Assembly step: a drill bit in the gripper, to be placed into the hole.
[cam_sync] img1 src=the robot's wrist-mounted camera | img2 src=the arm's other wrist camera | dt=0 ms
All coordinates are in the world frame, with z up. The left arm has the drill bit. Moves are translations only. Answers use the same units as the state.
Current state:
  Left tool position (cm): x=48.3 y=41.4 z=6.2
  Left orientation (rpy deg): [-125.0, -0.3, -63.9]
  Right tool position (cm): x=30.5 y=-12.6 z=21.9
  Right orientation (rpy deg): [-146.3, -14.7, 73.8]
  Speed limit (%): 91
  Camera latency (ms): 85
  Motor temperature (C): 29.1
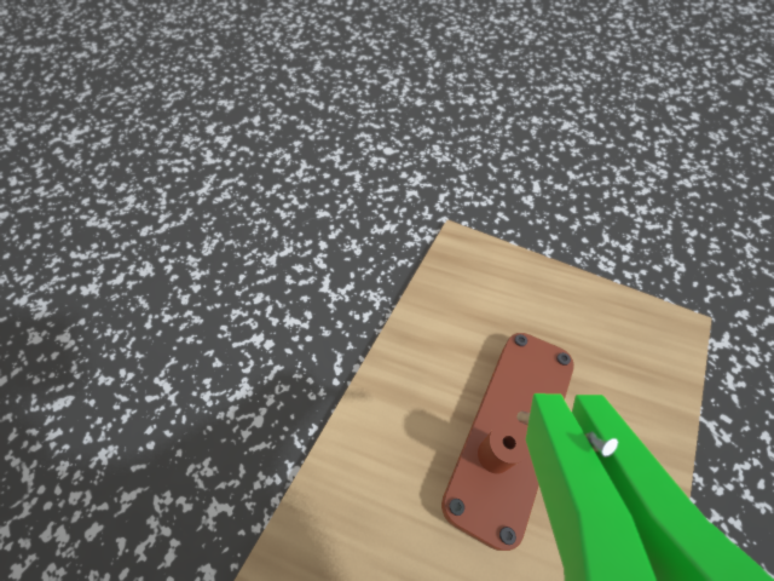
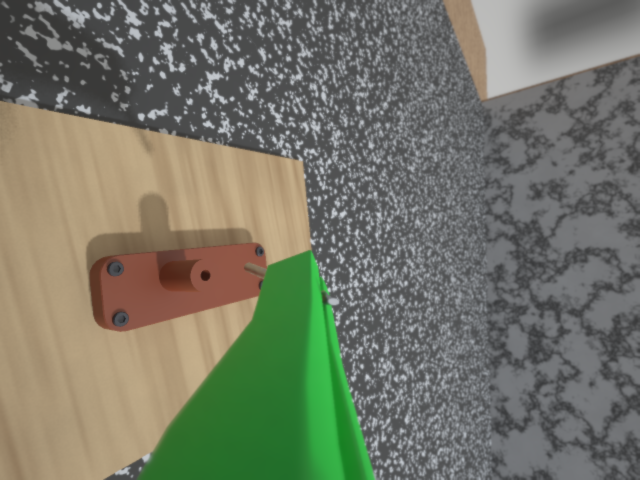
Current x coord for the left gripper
48.3 cm
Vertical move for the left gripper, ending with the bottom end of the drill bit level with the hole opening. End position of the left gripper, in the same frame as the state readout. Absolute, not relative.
x=48.3 y=41.4 z=3.7
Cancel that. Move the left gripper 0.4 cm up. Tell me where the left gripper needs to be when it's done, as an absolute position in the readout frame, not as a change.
x=48.3 y=41.4 z=6.6
